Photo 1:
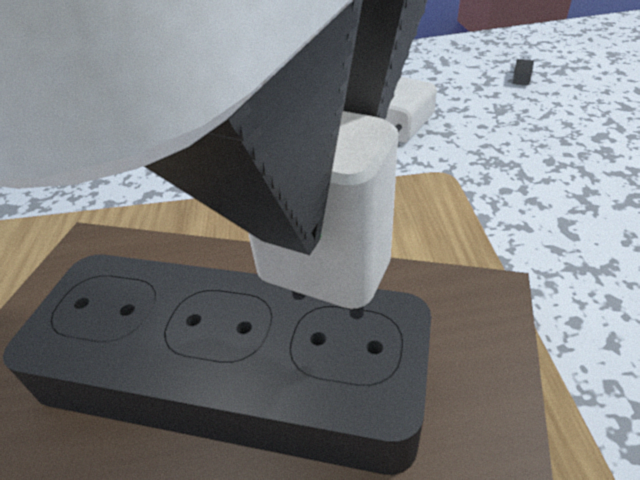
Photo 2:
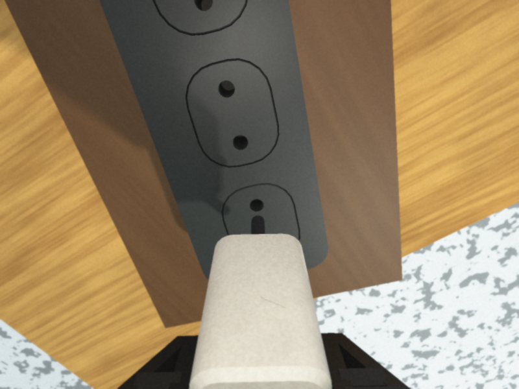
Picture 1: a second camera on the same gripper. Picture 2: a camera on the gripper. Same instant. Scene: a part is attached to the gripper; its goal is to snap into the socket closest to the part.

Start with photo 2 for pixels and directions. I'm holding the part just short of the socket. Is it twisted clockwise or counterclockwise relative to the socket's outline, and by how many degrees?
Clockwise, 12 degrees.

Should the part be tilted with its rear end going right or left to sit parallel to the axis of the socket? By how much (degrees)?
Right, 2°

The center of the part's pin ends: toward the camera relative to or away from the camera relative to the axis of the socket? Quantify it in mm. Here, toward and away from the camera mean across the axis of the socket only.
Toward, 4.8 mm

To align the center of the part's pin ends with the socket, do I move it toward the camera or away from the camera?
Away

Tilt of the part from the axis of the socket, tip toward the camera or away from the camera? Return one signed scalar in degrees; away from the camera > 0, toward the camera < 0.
-1

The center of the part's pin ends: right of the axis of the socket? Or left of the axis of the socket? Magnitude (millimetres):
Left, 2.0 mm
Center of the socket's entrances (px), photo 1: [346, 343]
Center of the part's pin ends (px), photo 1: [327, 304]
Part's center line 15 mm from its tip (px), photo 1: [324, 272]
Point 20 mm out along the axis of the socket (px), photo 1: [344, 304]
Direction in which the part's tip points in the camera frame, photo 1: [0.06, 0.71, 0.71]
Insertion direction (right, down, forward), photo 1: [0.06, 0.73, 0.68]
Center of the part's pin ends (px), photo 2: [258, 244]
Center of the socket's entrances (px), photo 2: [261, 225]
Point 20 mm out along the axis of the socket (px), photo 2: [264, 254]
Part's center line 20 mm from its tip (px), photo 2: [258, 283]
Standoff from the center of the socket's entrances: 20.3 mm
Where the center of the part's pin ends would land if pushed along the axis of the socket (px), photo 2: [256, 215]
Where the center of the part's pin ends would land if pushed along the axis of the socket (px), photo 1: [330, 343]
